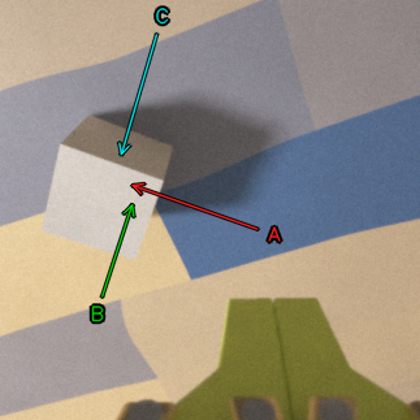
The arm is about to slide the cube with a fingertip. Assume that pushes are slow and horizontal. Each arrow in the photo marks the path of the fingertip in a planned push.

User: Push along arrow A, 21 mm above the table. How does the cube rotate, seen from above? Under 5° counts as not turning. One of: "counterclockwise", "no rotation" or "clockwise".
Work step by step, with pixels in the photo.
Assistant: The push goes from [257, 229] to [132, 185].
In the photo, it goes mostly left.
The center of mass is at [111, 186]. Projected to the push's height, it's at [108, 190].
The push's line passes above the center of mass.
Pushing left, above the center of mass, turns it counterclockwise.
Answer: counterclockwise
